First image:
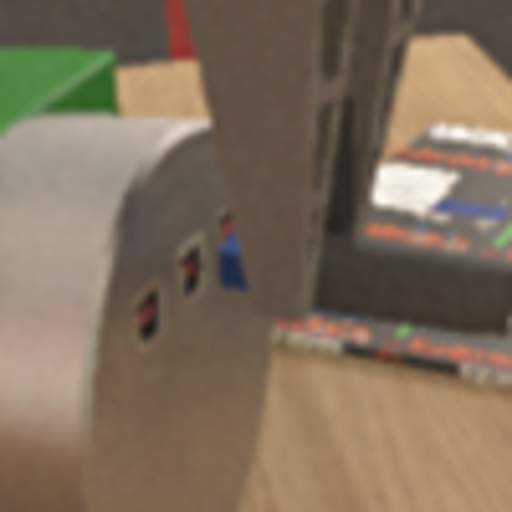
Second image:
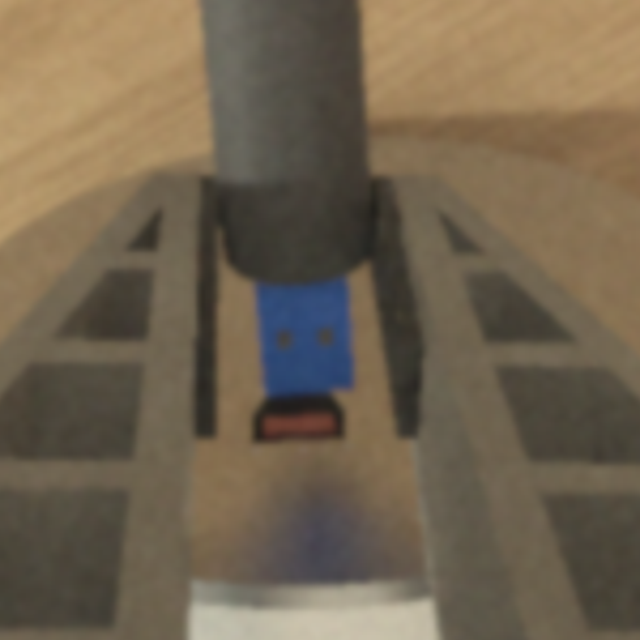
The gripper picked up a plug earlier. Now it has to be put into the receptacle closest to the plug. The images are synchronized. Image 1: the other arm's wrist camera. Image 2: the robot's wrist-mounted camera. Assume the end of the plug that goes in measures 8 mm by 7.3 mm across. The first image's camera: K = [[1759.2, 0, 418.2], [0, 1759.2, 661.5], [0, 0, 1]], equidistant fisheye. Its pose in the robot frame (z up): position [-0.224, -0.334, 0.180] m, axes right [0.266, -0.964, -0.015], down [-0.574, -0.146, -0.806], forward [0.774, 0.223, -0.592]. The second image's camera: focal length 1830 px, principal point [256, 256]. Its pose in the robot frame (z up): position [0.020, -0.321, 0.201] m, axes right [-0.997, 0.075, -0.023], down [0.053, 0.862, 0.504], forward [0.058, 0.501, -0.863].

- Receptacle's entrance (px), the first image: [191, 271]
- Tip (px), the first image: [225, 260]
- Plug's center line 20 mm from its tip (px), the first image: [340, 276]
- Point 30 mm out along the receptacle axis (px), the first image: [362, 286]
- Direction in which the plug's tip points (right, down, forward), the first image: [-0.96, -0.19, 0.19]
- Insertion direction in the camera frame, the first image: [-0.96, -0.15, 0.22]
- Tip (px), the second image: [308, 373]
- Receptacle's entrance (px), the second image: [298, 416]
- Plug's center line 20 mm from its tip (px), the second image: [292, 169]
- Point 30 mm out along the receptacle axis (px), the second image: [276, 126]
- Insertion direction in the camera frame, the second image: [0.07, 0.86, 0.50]
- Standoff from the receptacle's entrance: 7 mm
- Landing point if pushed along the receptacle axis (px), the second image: [312, 435]
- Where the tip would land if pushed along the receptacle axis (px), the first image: [187, 257]
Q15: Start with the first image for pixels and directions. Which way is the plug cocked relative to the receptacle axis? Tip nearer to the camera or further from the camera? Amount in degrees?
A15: 2 degrees nearer
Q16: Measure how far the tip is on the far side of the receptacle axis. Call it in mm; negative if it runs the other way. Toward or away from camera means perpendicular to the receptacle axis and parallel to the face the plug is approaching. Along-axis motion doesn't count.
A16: -2
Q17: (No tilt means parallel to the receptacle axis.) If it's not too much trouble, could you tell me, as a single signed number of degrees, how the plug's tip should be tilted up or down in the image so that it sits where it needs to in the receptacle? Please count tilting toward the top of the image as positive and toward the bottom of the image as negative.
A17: -3°
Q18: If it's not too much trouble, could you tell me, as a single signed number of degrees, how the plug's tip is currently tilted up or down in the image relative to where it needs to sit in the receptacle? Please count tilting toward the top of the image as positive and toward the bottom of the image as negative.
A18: +3°
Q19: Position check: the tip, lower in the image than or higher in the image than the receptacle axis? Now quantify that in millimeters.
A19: 2 mm higher
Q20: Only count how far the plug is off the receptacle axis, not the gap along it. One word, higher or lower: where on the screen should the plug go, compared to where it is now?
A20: lower
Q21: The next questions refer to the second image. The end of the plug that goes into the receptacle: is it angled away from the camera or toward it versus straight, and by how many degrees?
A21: Toward the camera, 3°
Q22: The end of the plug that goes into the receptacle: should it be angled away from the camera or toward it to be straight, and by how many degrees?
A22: Away from the camera, 3°
